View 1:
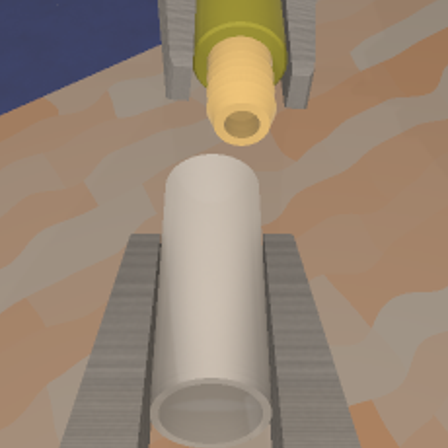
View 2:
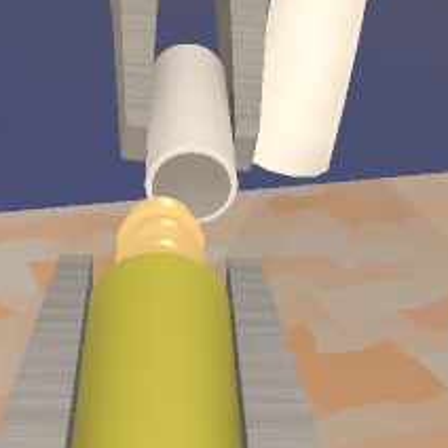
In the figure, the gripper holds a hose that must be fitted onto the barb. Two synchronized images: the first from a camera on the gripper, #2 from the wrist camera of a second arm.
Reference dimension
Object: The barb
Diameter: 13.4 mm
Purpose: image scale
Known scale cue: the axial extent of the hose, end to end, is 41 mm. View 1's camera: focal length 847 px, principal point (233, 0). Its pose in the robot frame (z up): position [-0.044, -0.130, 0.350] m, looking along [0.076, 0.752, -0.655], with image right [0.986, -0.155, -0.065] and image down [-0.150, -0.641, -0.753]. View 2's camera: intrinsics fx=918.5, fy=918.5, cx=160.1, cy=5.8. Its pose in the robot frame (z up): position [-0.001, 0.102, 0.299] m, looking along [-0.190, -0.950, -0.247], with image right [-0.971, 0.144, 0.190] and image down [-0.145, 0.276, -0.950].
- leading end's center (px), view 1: (212, 187)
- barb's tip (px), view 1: (242, 124)
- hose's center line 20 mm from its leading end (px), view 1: (211, 282)
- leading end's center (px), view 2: (191, 186)
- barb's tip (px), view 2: (160, 224)
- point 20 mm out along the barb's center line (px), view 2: (161, 156)
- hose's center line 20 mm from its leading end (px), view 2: (189, 128)
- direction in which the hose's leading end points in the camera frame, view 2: [-0.01, 0.39, -0.92]
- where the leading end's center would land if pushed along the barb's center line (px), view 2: (193, 237)
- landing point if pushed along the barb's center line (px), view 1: (212, 132)
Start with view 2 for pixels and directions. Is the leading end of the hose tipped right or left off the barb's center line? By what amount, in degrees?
0°
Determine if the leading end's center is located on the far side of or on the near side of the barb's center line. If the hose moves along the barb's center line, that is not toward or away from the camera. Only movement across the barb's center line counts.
far side
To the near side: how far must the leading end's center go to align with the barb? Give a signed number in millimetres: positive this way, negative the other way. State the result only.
2.5
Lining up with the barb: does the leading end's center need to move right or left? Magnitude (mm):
5.2 mm left
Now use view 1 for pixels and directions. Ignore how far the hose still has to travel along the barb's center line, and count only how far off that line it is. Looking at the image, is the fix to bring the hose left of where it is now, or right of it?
The fix is to bring it right.
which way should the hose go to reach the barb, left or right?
right
